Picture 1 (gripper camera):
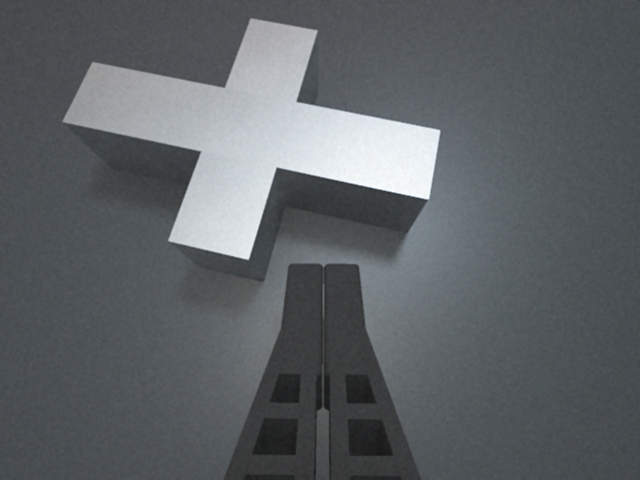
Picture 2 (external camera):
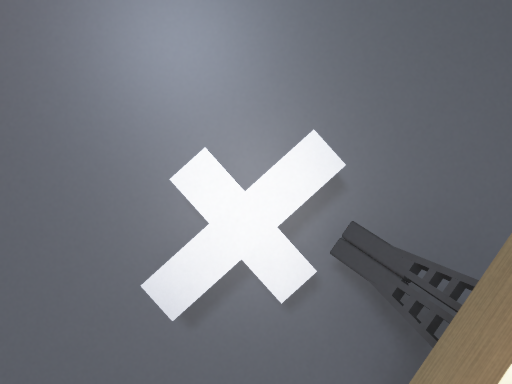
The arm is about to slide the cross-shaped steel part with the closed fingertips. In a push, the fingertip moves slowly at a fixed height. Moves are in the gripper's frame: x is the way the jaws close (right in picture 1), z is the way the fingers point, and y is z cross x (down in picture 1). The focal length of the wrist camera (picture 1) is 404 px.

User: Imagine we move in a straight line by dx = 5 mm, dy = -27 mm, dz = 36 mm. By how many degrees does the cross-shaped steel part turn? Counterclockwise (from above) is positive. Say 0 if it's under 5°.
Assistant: 19

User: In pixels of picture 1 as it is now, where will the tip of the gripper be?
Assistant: (340, 146)

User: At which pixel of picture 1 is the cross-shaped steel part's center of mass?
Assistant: (257, 151)
